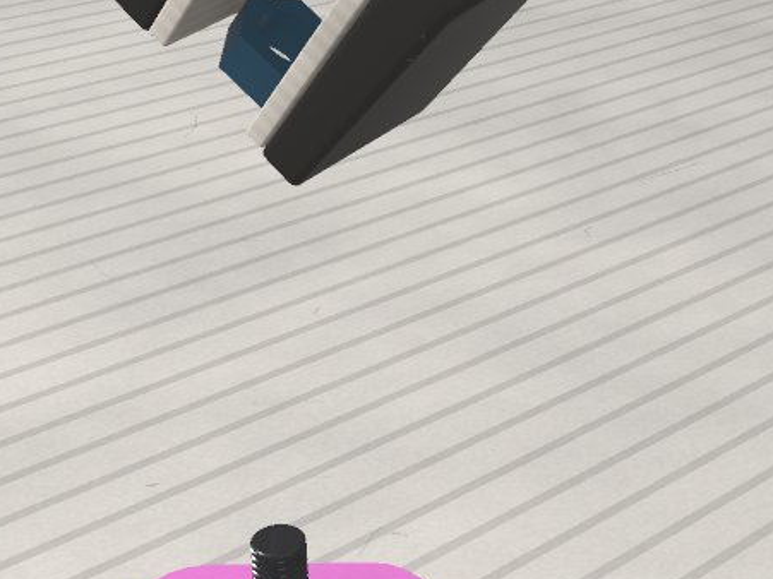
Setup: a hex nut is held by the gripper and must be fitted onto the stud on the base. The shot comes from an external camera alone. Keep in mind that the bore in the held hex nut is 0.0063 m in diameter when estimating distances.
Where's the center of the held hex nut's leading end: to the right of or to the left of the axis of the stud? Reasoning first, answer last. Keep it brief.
Leading end at (269, 70), stud at (278, 539)
Gap along the axis ≈ 52.7 mm
Pushed straight on, it lands at (293, 510)
Its miss has a component of 17.2 px right
Scale that way ≈ 9.5 px/mm
Offset = 17.2 / 9.5 = 1.8 mm
Answer: right
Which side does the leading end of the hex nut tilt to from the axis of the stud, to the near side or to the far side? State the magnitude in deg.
24 degrees to the far side
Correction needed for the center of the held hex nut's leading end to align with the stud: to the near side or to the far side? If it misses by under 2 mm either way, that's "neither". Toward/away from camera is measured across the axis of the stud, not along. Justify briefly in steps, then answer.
Leading end at (269, 70), stud at (278, 539)
Gap along the axis ≈ 52.7 mm
Pushed straight on, it lands at (293, 510)
Its miss has a component of 27.3 px to the far side
Scale that way ≈ 5.56 px/mm
Offset = 27.3 / 5.56 = 4.9 mm
Answer: near side
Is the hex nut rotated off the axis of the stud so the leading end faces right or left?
left
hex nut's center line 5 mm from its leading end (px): (291, 37)
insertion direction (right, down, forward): [-0.08, 0.86, 0.51]
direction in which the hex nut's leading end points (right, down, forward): [-0.58, 0.54, 0.61]
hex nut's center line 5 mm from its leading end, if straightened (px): (266, 22)
